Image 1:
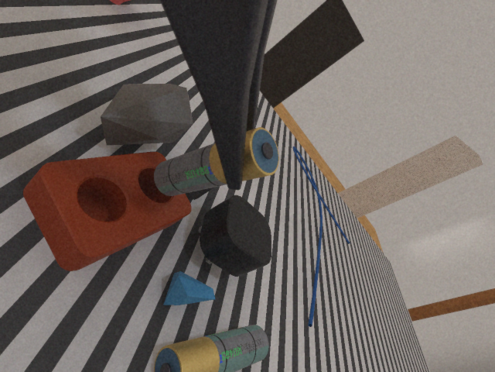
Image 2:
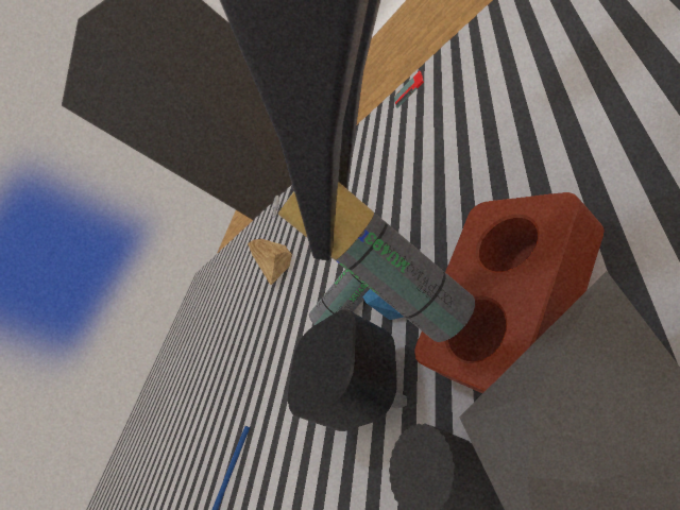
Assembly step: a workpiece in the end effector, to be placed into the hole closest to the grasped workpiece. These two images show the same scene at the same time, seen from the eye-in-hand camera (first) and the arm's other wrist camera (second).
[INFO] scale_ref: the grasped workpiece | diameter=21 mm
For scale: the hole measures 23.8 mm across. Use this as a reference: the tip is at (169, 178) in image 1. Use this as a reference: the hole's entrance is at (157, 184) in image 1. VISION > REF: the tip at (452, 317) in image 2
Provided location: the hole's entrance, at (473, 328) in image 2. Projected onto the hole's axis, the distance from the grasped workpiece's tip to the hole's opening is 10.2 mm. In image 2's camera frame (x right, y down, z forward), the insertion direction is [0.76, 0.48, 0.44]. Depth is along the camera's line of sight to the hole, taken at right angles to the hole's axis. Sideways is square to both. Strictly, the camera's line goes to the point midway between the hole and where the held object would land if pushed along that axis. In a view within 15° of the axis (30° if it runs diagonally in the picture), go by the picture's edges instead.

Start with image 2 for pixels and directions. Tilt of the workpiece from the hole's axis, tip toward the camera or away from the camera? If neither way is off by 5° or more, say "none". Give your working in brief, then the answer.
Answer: If it were straight, the workpiece would be seen about 44° from end-on
It's seen about 63° from end-on
Its rear end leans 63 - 44 = 19° away from the camera, so its tip points toward the camera
Final answer: toward

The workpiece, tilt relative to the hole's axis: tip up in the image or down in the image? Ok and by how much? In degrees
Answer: down, 7°
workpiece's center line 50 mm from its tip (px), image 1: (231, 160)
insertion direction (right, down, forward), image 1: [-0.76, 0.47, 0.46]
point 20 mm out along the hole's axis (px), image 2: (438, 305)
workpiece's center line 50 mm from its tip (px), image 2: (344, 227)
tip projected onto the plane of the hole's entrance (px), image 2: (469, 328)
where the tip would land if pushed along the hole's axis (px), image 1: (159, 186)
